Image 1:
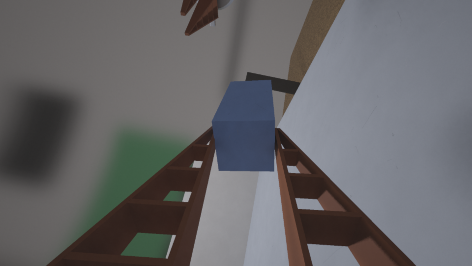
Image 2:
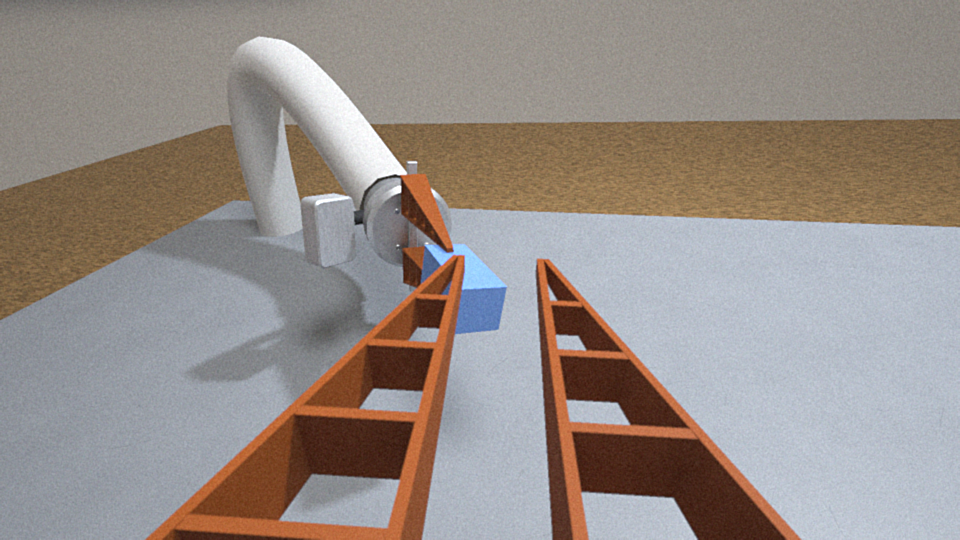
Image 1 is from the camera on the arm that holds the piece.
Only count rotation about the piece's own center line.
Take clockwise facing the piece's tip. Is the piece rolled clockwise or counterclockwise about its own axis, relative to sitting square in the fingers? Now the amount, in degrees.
5° clockwise

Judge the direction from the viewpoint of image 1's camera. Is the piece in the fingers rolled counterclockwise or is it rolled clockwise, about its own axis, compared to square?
counterclockwise

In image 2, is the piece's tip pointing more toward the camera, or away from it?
toward
